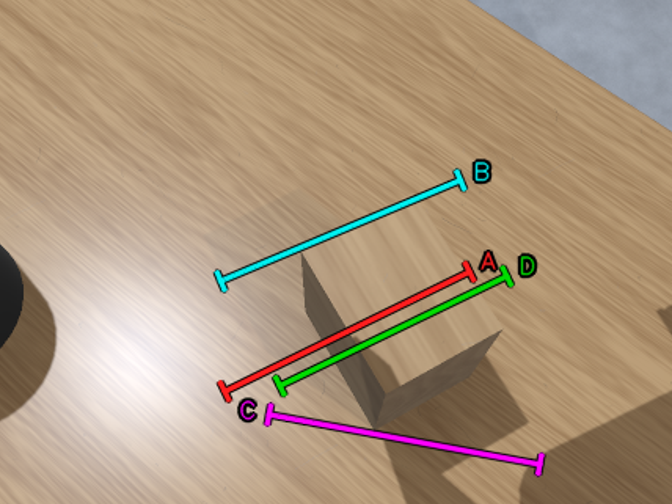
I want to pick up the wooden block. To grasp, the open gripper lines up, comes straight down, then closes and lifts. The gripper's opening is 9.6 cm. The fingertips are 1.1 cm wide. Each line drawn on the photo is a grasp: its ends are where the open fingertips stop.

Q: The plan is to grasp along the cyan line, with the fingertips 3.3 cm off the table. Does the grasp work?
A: No.
